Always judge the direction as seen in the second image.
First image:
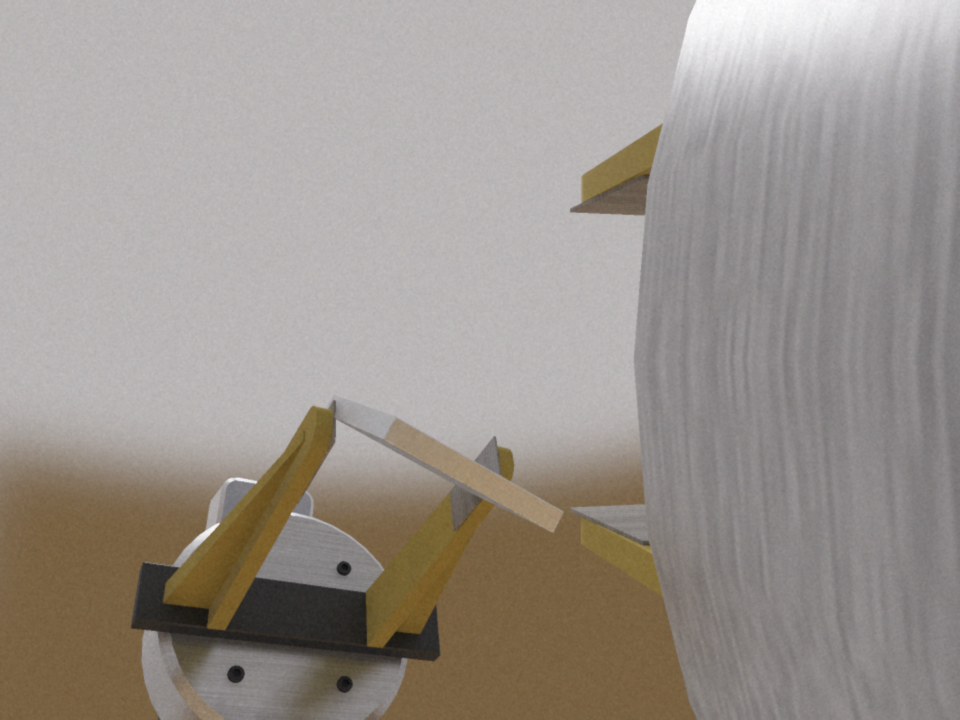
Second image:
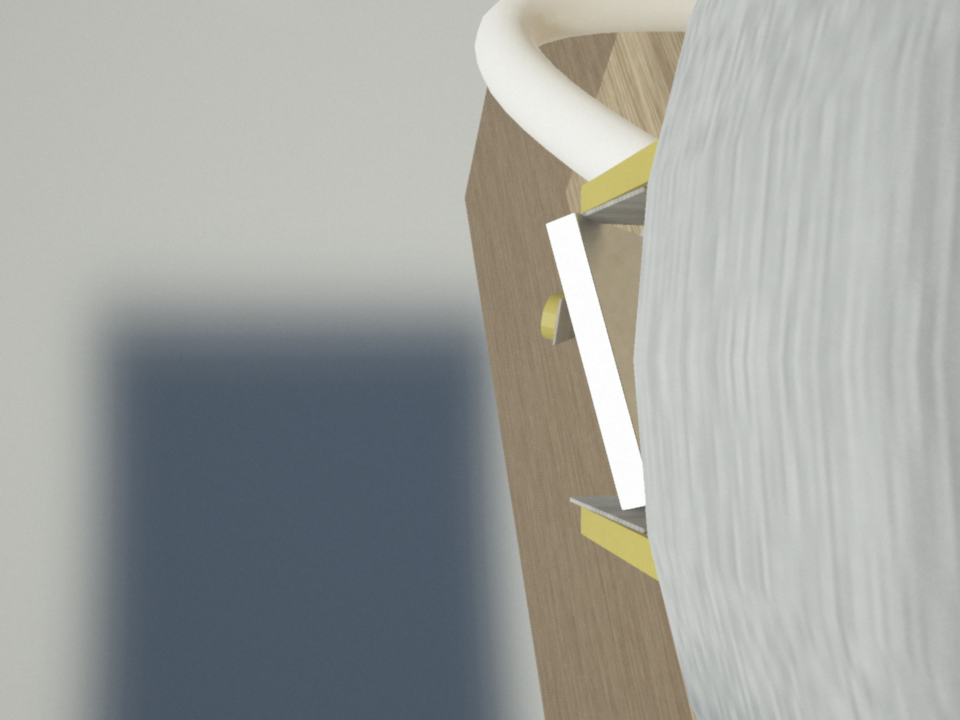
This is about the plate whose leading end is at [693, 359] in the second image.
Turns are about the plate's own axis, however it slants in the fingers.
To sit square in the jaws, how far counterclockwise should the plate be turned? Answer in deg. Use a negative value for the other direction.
-16.0
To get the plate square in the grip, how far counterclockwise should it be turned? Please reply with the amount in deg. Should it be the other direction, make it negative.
-16.0
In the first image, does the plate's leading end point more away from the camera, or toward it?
Toward
